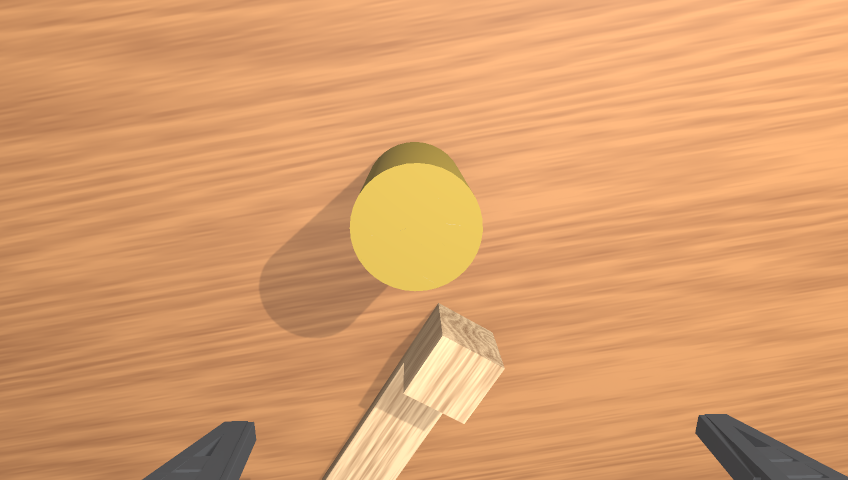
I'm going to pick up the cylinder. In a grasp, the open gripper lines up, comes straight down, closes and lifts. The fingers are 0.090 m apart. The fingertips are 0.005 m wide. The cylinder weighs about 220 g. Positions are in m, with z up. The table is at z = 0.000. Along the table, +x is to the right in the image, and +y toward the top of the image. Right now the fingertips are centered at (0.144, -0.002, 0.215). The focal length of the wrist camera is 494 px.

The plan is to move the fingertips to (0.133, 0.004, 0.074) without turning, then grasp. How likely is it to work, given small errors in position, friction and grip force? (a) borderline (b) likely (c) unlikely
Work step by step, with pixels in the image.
Open fingertips: (321, 222) and (512, 221)
Their height above the table: 0.074 m
Way in: clear.
The fingers overlap it by 0.012 m from their tips.
Width at the pads: 0.058 m
Once gripped, the pads press on it head-on.
Weight: about 220 g
Center of mass: (415, 207), 0.000 m horizontally from the middle of where it's gripped
The pads can hold that.
Answer: b

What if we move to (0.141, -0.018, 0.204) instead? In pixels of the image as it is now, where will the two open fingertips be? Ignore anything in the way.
(264, 457) and (648, 450)

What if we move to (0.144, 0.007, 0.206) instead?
(263, 366) and (681, 361)

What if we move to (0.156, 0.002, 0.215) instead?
(317, 412) and (759, 405)

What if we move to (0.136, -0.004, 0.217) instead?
(214, 447) and (661, 440)

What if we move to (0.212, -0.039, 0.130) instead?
(505, 362) and (731, 360)

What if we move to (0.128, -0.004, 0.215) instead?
(177, 439) and (618, 432)
